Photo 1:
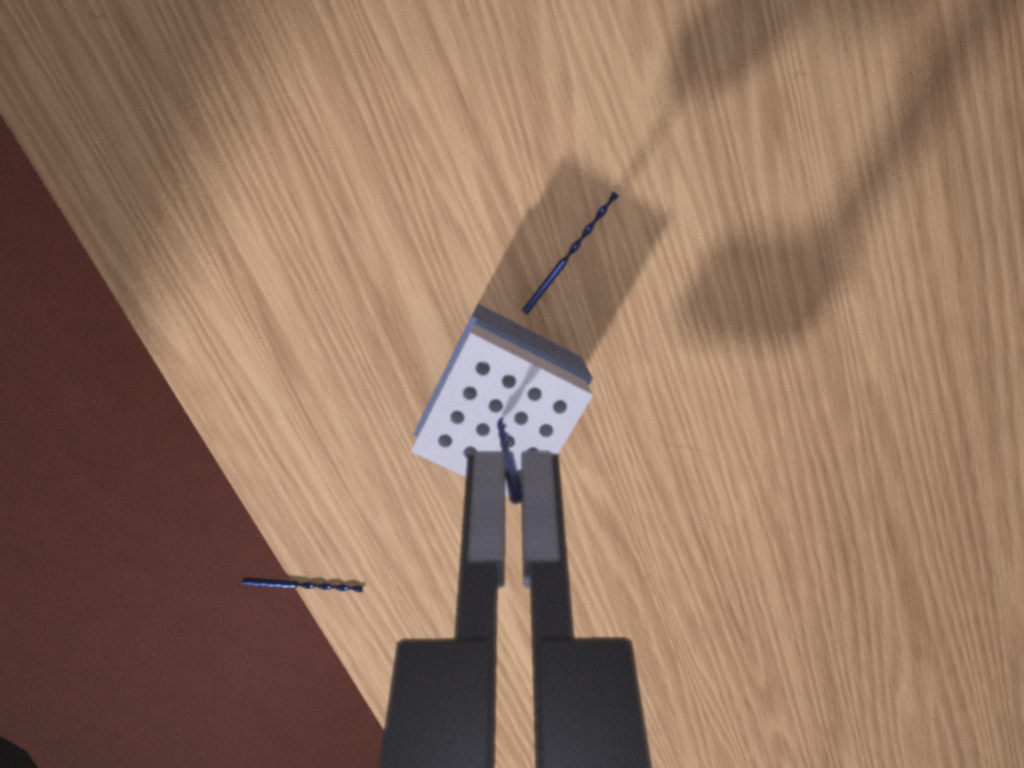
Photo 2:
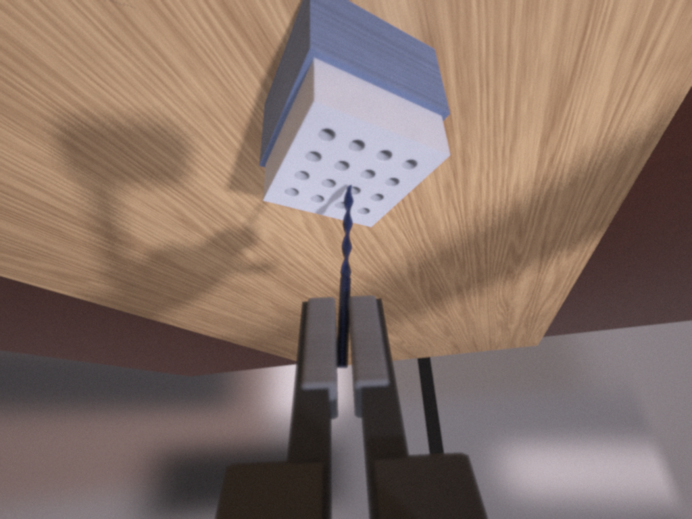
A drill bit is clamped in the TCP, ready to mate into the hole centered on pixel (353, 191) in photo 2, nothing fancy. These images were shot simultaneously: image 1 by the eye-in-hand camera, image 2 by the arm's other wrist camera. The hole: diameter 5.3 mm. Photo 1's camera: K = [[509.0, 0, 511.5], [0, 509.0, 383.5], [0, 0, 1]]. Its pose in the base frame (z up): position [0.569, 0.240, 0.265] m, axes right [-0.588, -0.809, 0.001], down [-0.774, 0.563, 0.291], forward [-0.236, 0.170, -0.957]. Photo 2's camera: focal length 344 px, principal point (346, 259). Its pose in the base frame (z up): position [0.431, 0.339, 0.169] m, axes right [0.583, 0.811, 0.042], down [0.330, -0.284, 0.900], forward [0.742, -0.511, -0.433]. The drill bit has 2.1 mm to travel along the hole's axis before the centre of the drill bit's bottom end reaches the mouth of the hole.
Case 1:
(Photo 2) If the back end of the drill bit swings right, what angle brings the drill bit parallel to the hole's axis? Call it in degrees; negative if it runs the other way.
4.8
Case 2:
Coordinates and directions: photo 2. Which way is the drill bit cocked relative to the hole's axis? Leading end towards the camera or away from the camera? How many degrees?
towards, 3.4°
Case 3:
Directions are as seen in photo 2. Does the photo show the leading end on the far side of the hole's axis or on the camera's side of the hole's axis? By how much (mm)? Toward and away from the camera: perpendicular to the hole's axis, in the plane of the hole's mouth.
camera's side, 5.2 mm
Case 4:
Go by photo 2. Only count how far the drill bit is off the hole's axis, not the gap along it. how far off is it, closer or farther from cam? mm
closer, 5.2 mm
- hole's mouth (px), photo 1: (495, 405)
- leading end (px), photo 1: (500, 421)
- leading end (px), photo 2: (349, 187)
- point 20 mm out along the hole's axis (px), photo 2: (356, 236)
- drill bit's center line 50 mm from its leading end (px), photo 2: (343, 322)
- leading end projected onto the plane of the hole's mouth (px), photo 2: (349, 182)
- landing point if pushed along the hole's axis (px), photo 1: (501, 419)
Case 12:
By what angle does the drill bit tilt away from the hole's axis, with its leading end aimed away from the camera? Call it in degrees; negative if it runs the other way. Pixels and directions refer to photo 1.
4.0
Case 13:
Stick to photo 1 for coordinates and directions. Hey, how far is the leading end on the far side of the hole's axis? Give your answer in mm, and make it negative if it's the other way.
5.0
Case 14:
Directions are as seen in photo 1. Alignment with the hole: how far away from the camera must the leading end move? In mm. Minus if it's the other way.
-5.0
